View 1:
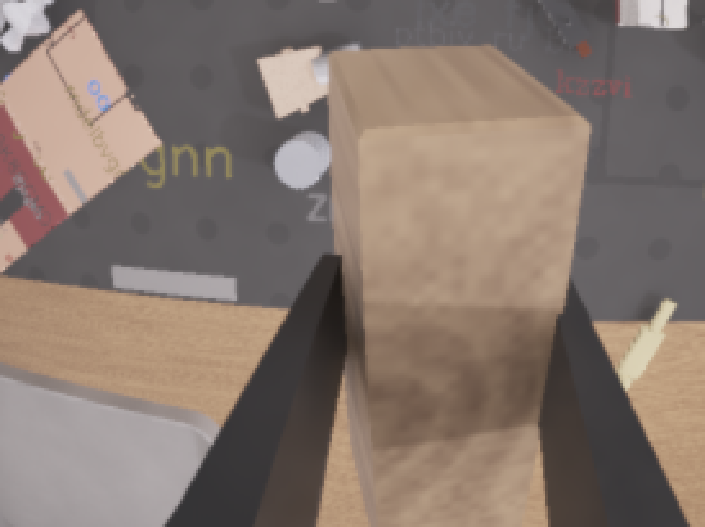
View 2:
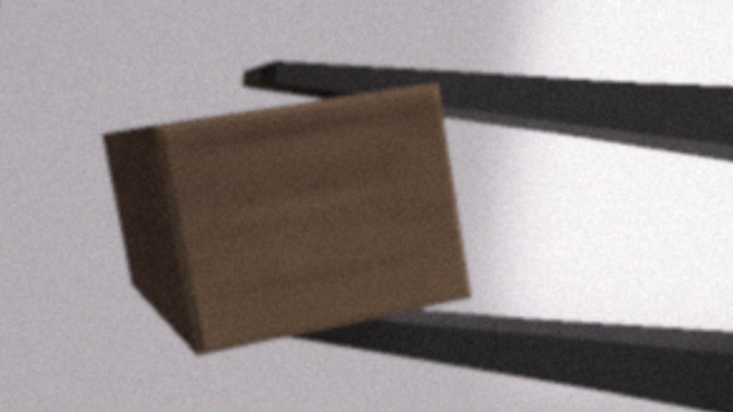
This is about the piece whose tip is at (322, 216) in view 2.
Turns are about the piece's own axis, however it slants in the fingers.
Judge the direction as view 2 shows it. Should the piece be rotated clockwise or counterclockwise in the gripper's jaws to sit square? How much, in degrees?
clockwise, 16.4 deg
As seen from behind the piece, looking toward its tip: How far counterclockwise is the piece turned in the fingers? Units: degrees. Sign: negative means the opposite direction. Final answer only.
-16.4
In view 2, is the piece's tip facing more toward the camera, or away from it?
toward
